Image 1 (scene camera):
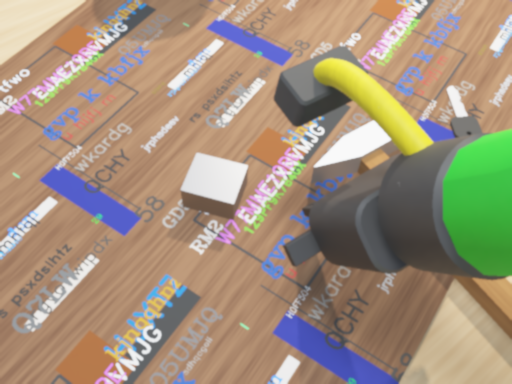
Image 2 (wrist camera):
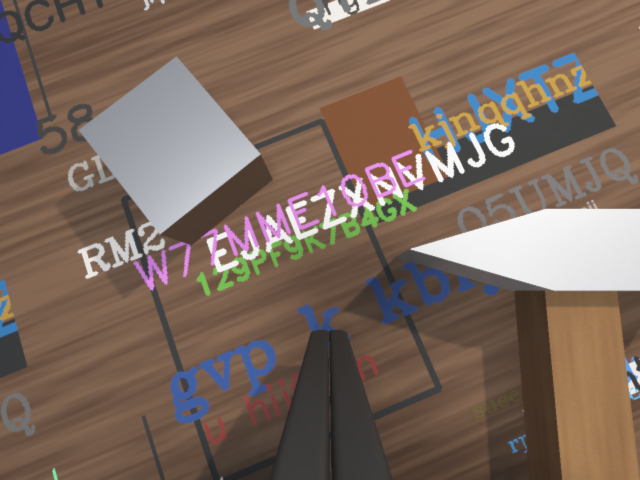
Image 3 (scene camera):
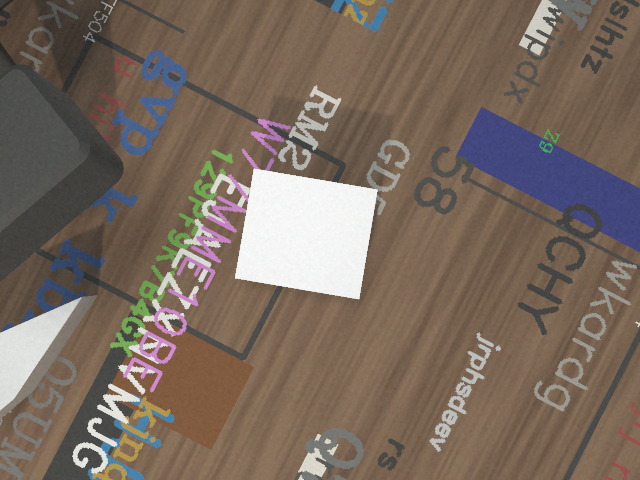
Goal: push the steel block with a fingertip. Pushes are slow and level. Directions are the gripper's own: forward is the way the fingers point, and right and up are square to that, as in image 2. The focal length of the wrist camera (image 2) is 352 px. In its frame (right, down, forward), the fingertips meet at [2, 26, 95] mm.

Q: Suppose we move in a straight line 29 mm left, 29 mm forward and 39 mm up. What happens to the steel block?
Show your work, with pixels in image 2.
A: The push goes from [328, 337] to [227, 168].
In image 2, it goes mostly up.
The center of mass is at [184, 157]. Projected to the push's height, it's at [181, 154].
The push's line passes right of the center of mass.
Pushing up, right of the center of mass, turns it counterclockwise.
Answer: It slides, and turns counterclockwise by about 10° (seen from above).

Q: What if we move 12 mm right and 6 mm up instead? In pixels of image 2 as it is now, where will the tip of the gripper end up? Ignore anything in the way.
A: [375, 320]

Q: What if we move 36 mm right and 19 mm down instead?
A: [453, 385]
